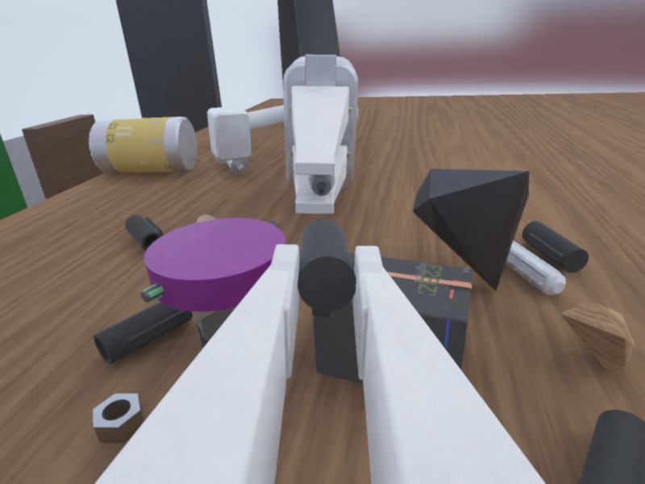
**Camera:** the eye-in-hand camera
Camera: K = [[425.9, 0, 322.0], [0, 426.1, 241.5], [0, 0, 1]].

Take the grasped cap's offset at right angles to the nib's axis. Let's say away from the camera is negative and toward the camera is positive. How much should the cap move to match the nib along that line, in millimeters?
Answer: -3.1 mm

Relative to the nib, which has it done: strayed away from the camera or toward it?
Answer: toward

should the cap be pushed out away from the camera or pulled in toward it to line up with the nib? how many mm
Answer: pushed out away from the camera, 3.1 mm

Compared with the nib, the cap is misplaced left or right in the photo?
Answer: Right

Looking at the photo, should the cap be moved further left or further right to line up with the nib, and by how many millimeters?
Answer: Further left, 1.8 mm

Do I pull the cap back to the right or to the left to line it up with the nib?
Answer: left

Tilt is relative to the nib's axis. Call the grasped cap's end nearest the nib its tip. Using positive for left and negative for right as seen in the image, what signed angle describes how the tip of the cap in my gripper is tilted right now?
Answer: 2°

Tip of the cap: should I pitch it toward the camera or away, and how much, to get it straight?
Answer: Toward, 10°

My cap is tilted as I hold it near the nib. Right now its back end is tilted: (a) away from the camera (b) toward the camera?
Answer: b

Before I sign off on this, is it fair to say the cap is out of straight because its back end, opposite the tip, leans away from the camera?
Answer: No
